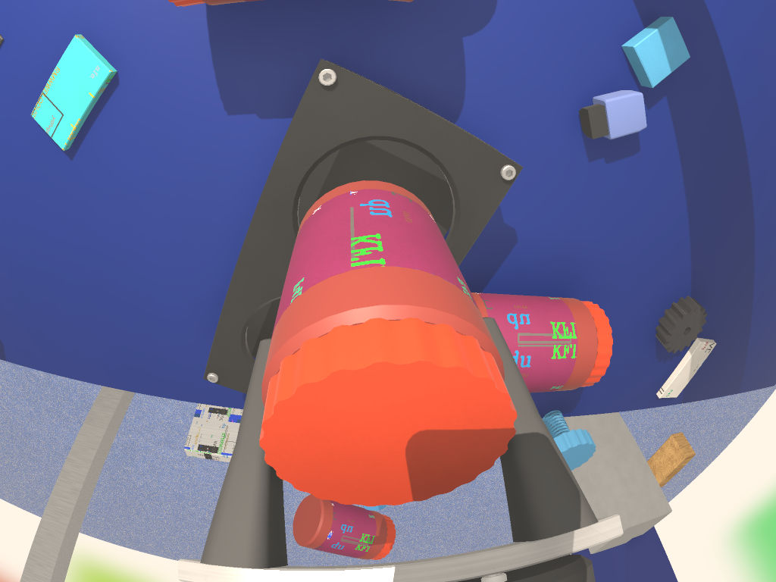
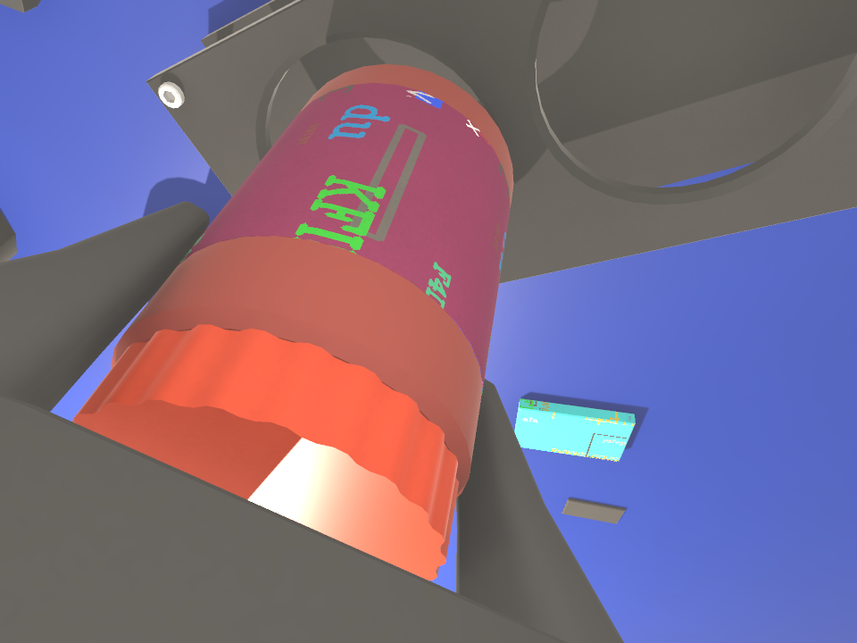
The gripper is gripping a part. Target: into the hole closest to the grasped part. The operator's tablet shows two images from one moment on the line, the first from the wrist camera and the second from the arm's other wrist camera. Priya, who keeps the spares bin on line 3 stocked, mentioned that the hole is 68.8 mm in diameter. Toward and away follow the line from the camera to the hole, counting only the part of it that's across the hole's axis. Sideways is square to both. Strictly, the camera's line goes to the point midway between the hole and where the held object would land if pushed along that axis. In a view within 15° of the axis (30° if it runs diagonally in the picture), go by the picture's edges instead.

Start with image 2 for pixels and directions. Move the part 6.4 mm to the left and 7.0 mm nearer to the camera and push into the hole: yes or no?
No. That move goes the wrong way. Move the part 6.4 mm to the left and 7.0 mm further from the camera. Then push it straight in.
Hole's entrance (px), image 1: (377, 220)
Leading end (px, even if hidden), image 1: (368, 247)
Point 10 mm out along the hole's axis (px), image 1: (379, 229)
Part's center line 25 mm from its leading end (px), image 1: (371, 278)
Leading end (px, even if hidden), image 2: (402, 177)
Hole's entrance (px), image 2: (379, 169)
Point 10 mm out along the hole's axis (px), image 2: (370, 188)
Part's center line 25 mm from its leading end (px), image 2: (378, 231)
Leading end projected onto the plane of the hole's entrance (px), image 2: (409, 160)
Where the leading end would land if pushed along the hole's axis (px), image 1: (367, 238)

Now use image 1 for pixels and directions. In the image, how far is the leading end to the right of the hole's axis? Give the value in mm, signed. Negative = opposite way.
-5.4
